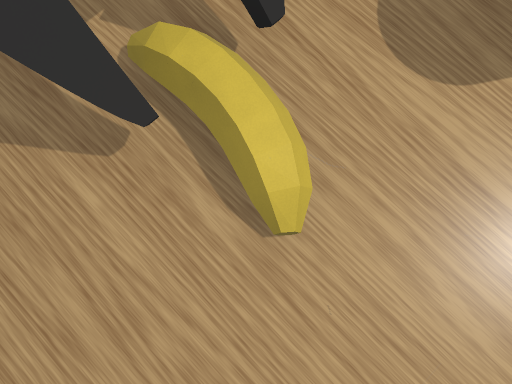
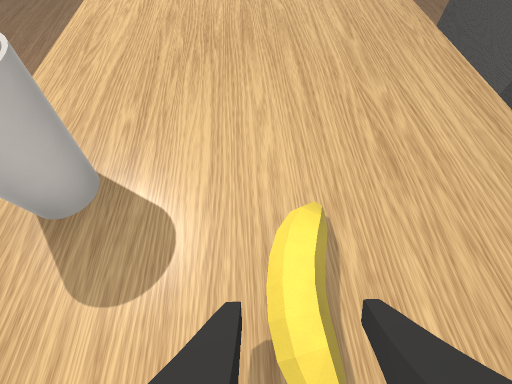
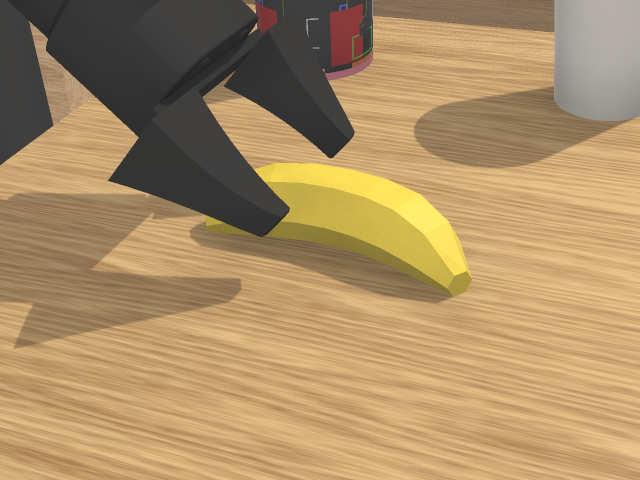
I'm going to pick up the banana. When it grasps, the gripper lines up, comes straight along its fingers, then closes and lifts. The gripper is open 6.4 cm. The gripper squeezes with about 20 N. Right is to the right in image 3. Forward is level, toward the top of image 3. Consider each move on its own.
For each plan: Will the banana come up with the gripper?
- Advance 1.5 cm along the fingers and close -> Yes
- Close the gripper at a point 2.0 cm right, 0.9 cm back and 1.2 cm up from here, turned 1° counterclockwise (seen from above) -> No
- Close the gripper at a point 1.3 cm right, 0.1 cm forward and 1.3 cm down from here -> Yes
